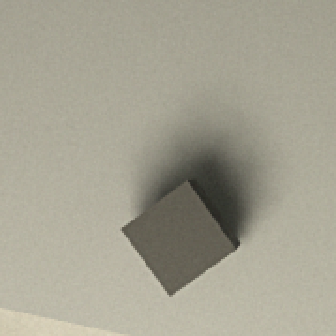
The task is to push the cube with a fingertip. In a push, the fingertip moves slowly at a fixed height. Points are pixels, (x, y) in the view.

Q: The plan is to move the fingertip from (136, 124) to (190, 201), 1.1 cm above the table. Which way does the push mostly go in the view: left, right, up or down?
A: down

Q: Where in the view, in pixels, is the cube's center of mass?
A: (183, 236)

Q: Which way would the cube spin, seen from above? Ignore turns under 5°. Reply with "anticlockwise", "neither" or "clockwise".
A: clockwise
